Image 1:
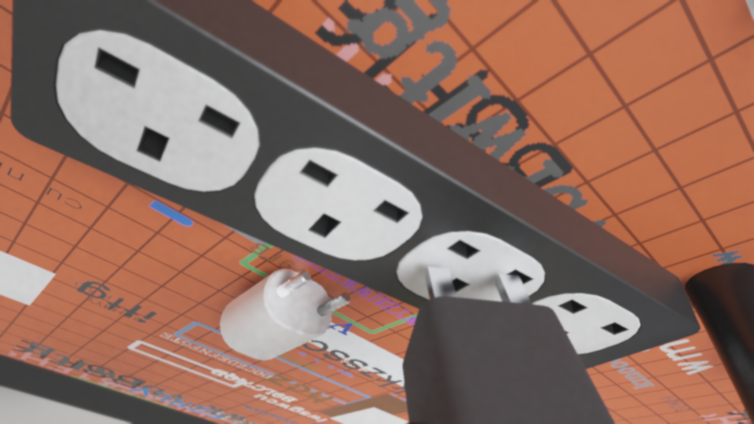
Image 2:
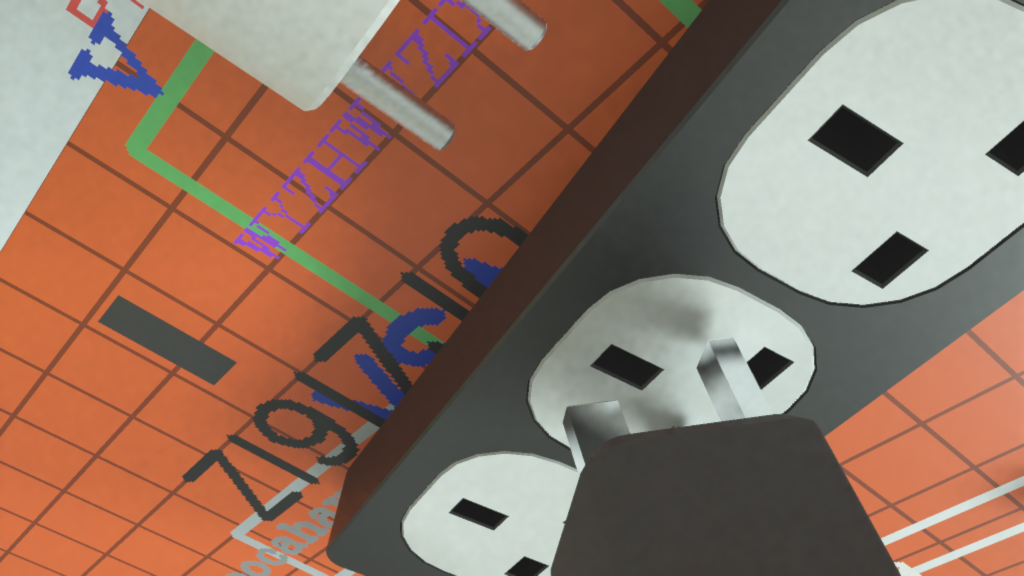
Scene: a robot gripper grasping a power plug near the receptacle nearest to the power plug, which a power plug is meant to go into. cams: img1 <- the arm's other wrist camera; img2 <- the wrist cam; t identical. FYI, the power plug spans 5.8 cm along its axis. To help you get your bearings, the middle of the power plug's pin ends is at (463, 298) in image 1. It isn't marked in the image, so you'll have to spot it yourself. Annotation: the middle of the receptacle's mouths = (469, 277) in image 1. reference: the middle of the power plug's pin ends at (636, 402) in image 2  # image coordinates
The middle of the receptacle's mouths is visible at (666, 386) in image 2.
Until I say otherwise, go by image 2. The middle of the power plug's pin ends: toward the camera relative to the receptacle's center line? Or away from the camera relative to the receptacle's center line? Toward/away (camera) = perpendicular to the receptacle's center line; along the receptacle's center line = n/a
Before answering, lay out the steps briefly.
Image 2: leading end at (636, 402), receptacle at (666, 386)
Image 1: leading end at (463, 298), receptacle at (469, 277)
Let g be the gap along the axis, d the offset away from image 2's camera, and s the offset to the right in image 2
s ≈ -4.8 mm
In image 2 it looks 2.1 mm out along the axis: 0.74 g + 0.67 d + 0.02 s = 2.1
In image 1 it looks -2.3 mm across the axis (right is positive): 1.0 d + 0.09 s = -2.3
Solving: g = 4.7 mm, d = -1.9 mm
=> toward

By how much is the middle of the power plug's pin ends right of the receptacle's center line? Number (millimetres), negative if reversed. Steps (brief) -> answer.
Leading end at (636, 402), receptacle at (666, 386)
Gap along the axis ≈ 4.6 mm
Pushed straight in, it lands at (634, 380)
Its miss has a component of 31.3 px left
Scale that way ≈ 6.48 px/mm
Offset = 31.3 / 6.48 = 4.8 mm
=> -4.8

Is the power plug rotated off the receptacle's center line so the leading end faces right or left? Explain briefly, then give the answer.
Leading end at (636, 402)
20 mm back along its center line: (682, 522)
If it were straight, that would be at (642, 516)
The difference has a component of 39.3 px right
At about 7.51 px/mm, that's 39.3 / 7.51 = 5.2 mm
Its tail end leans asin(5.2 / 20) = 15° that way, so its leading end points left
=> left

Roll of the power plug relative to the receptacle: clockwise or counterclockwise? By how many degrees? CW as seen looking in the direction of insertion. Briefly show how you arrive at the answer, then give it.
Across its leading end, its midline runs from (563, 412) to (705, 394)
Matched to the receptacle, that would run from (575, 392) to (691, 412)
So it's rolled about 25° counterclockwise
=> counterclockwise, 25°

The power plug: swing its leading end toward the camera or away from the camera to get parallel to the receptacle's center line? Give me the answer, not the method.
away

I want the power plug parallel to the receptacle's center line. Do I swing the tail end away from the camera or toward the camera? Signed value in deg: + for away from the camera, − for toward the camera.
-10

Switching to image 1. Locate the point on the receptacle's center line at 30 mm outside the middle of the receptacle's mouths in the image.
(474, 373)

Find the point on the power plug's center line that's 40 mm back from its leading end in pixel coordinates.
(500, 418)

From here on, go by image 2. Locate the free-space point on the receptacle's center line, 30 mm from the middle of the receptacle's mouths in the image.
(683, 558)

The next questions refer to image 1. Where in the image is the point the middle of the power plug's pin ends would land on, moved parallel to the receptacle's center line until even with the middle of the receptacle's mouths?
(462, 285)
